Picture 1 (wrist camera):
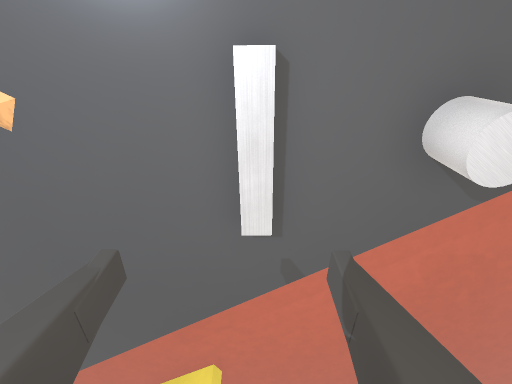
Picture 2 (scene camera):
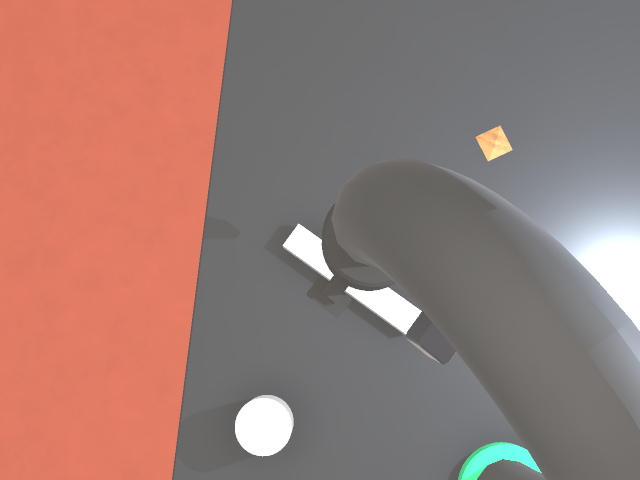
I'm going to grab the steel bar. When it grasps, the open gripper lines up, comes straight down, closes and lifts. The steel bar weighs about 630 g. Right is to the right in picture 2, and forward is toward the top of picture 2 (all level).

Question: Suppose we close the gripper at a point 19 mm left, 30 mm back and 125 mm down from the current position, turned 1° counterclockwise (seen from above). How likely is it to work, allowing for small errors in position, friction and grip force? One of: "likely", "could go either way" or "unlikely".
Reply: likely
